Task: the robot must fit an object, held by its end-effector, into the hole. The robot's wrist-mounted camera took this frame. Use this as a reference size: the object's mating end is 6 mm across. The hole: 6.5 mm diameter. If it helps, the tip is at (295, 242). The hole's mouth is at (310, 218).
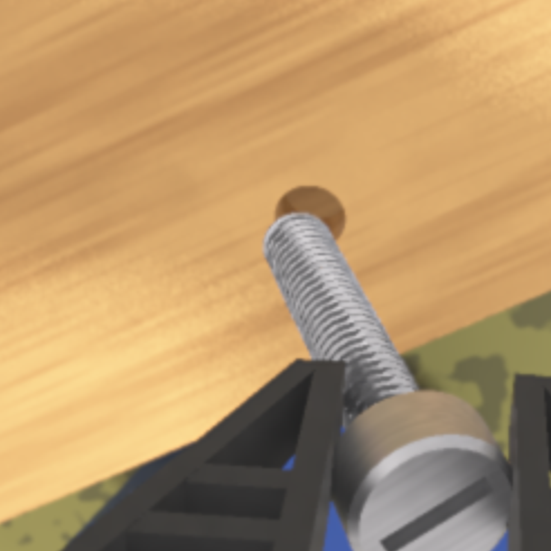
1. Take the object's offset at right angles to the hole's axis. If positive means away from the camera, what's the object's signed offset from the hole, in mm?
-2.0 mm
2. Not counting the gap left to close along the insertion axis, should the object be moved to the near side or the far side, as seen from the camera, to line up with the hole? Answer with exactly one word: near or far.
far
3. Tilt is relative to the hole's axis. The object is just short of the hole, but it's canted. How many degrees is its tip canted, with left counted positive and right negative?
+19°
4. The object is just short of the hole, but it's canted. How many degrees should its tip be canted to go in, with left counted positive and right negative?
-19°
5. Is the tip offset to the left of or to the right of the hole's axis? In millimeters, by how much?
0.7 mm left
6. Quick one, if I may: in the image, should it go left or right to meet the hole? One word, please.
right
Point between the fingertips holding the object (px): (427, 398)
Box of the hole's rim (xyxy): [274, 185, 345, 250]
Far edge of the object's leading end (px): (288, 272)
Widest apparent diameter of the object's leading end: 68 px
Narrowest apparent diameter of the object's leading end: 59 px
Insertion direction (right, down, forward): [-0.01, -0.42, 0.91]
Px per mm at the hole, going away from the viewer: 9.9
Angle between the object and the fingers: 19°
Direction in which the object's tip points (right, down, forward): [-0.34, -0.42, 0.84]
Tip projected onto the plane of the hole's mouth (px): (308, 197)
